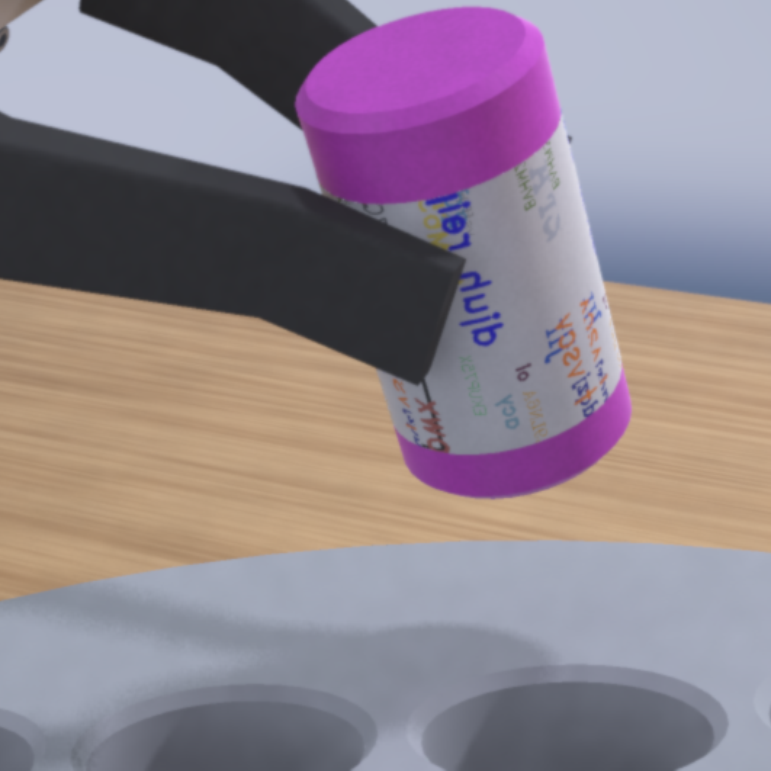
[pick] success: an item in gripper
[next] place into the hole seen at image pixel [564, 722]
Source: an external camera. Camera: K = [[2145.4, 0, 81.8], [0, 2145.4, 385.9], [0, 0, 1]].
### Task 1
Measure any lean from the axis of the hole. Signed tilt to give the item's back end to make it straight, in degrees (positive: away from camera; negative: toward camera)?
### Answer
+18°
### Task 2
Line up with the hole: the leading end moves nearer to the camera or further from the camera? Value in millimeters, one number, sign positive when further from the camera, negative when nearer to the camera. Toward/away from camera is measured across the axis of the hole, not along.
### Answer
-26.7
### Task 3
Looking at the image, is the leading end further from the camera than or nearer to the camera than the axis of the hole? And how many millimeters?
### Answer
further, 26.7 mm
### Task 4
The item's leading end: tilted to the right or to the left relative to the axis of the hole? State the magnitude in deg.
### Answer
right, 9°
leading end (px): (518, 437)
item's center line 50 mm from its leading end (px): (438, 147)
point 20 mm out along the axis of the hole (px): (555, 589)
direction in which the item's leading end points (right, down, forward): [0.32, 0.82, 0.47]
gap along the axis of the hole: 34.9 mm
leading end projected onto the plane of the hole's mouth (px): (533, 655)
